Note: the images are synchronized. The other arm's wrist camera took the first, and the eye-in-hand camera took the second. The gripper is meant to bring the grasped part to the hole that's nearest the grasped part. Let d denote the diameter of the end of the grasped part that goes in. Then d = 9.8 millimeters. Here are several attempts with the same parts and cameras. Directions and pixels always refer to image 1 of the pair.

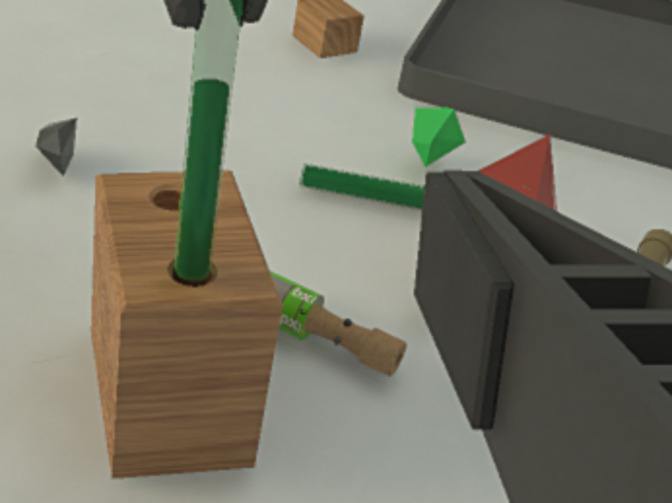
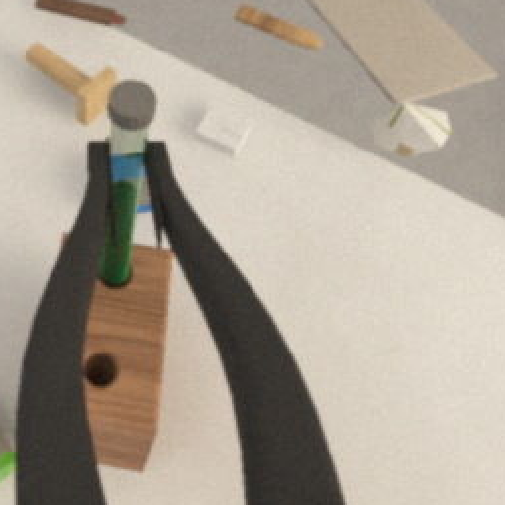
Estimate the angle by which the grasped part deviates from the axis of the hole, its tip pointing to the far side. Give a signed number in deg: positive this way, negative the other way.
0

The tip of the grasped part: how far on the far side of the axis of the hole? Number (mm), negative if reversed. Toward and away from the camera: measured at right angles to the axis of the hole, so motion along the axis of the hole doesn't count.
0.0
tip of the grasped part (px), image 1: (192, 270)
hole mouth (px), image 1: (192, 270)
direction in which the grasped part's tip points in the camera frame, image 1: [-0.08, 0.81, 0.58]
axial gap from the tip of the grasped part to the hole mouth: 0.2 mm

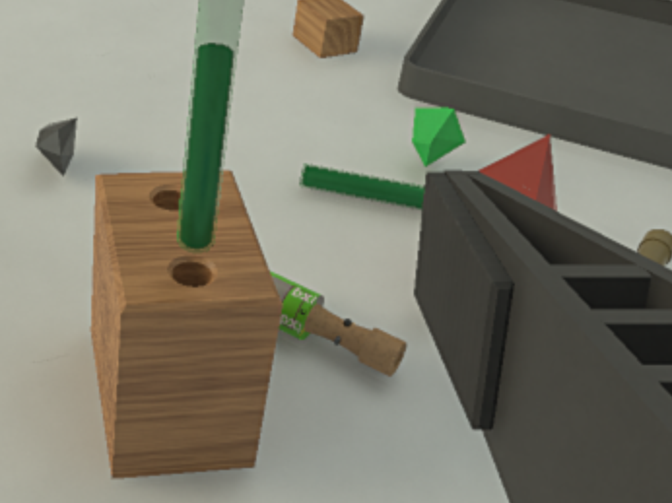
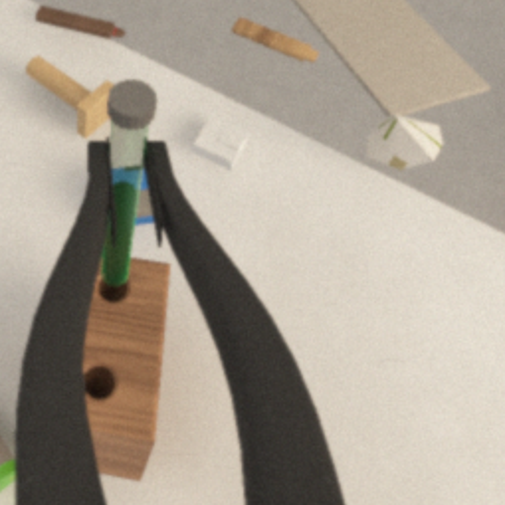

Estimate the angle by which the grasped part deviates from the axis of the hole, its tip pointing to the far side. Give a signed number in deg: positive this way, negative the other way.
0

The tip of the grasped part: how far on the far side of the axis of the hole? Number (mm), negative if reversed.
-0.4
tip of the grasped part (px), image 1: (195, 242)
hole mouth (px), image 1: (192, 270)
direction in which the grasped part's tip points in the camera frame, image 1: [-0.08, 0.81, 0.58]
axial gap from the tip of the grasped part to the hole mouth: 9.5 mm

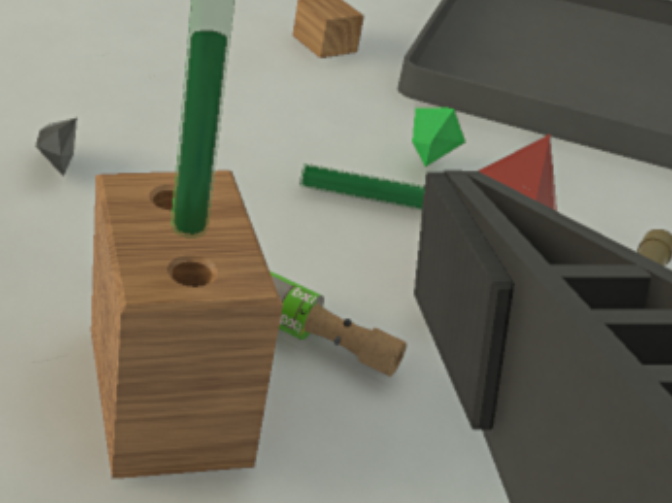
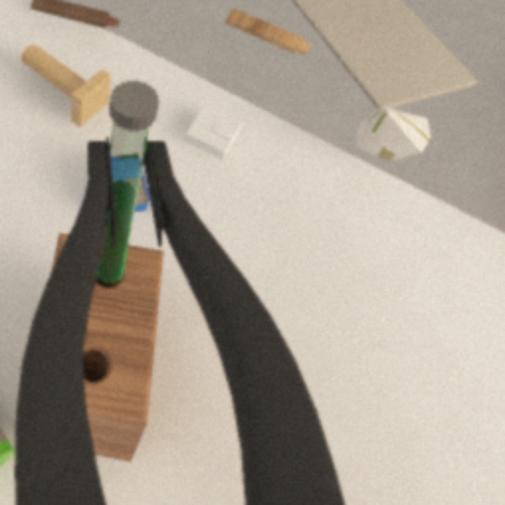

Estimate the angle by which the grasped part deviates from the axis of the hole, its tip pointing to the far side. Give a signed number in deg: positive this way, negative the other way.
1

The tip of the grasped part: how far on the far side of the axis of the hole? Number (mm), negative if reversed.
3.9
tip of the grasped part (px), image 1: (189, 228)
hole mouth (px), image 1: (192, 270)
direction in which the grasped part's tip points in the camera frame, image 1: [-0.08, 0.81, 0.58]
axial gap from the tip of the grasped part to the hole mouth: 10.7 mm
